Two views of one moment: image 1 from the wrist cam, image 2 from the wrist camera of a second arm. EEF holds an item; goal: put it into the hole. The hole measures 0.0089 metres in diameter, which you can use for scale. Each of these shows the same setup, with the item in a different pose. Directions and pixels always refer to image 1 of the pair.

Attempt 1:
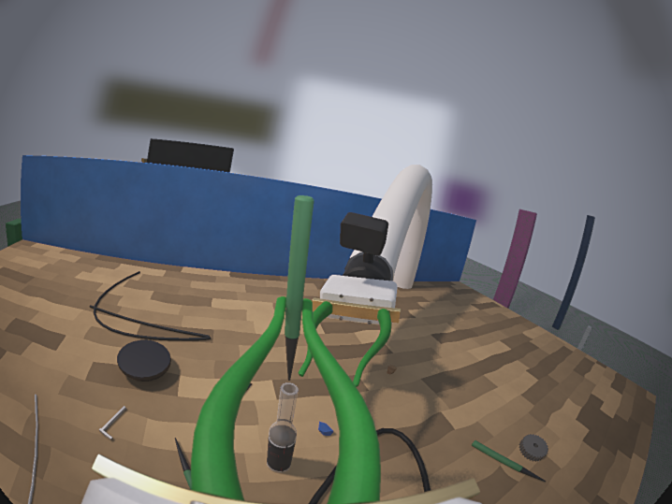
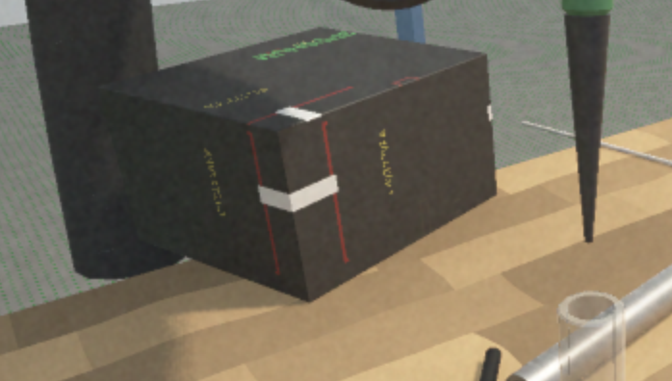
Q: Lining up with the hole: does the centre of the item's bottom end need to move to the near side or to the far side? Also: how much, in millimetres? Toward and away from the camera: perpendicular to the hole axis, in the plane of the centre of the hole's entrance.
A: far side, 3.4 mm

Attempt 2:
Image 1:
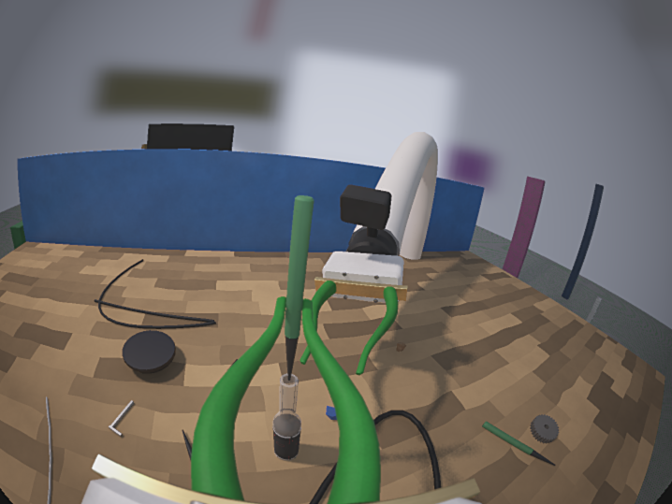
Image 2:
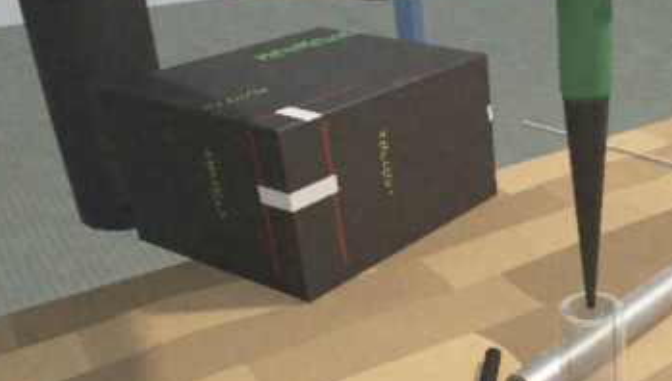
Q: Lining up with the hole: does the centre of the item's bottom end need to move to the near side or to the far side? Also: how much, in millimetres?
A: 0.0 mm

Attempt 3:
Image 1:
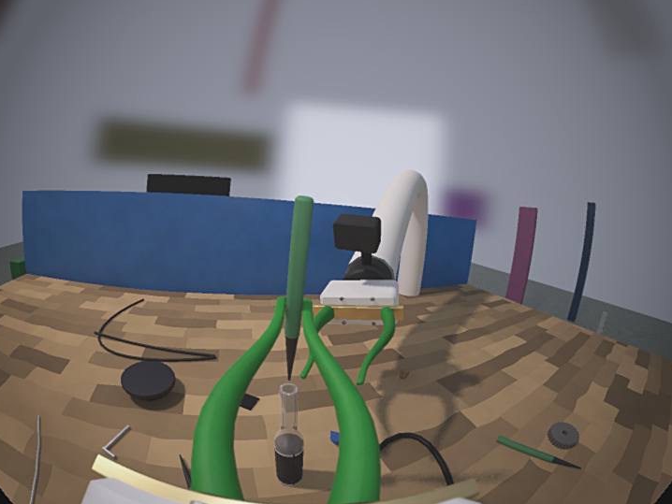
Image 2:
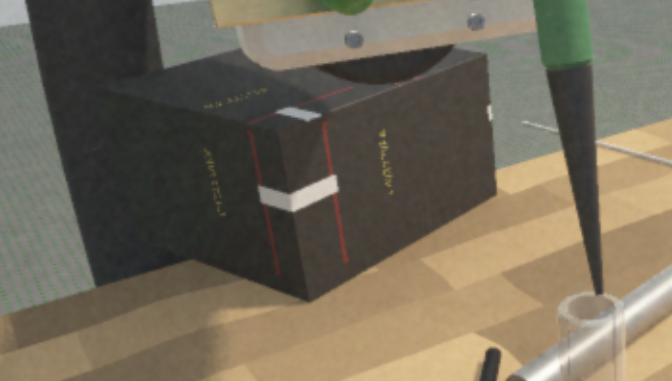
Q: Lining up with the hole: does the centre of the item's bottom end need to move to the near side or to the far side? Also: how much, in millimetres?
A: near side, 3.7 mm
